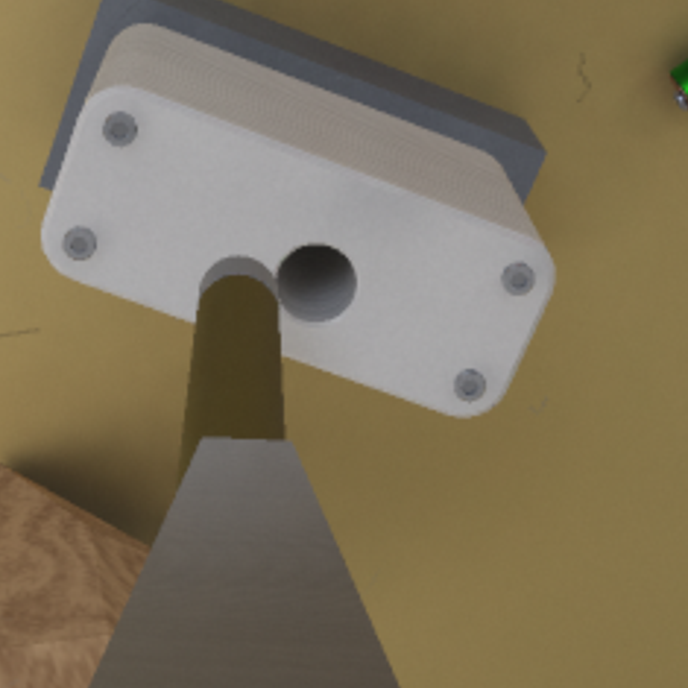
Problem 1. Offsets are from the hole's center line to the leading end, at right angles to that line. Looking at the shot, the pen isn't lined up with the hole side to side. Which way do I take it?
Right

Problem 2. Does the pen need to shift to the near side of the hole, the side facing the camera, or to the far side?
far

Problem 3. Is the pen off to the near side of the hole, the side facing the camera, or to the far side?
near

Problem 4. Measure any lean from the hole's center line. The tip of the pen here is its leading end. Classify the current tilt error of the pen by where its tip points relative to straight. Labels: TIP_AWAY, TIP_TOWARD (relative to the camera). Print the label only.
TIP_AWAY

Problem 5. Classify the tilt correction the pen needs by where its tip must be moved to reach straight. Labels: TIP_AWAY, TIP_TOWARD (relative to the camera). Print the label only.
TIP_TOWARD
